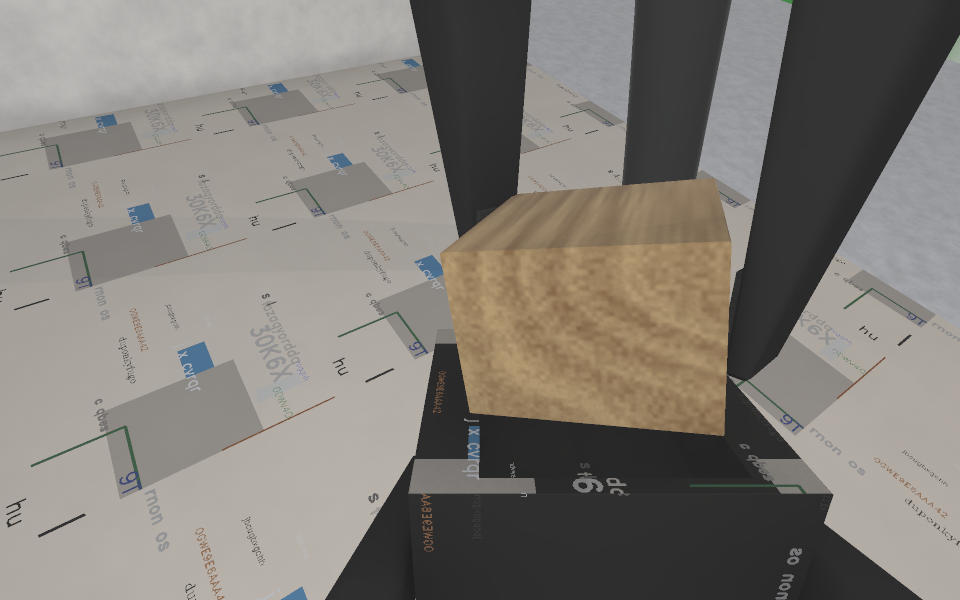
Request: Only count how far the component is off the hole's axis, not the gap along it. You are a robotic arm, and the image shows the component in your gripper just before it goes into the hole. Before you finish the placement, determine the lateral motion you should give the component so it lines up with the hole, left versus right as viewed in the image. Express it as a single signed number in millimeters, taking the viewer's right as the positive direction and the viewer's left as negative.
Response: -2.5 mm
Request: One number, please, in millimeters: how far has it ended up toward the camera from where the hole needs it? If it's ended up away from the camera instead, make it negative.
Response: +3.1 mm
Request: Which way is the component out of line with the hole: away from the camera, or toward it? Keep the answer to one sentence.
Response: It is out of line toward the camera.
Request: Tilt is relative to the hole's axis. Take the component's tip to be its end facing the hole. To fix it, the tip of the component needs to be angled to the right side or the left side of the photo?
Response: It needs to be angled to the left side.
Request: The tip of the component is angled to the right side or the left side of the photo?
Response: It is angled to the right side.
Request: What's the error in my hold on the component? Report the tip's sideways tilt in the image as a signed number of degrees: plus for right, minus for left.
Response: 8°
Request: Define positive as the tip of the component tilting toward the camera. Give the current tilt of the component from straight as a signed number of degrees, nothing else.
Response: -2
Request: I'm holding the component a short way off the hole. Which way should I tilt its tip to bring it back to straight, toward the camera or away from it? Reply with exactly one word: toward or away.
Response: toward
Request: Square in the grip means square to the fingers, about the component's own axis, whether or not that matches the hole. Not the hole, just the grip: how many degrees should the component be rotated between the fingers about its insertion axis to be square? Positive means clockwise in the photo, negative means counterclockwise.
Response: 28°
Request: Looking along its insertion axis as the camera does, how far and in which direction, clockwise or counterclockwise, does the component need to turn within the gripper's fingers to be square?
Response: It needs to turn 28° clockwise in the fingers.
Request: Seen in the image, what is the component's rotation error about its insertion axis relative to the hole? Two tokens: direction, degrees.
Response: clockwise 20
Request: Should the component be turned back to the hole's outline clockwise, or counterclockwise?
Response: counterclockwise
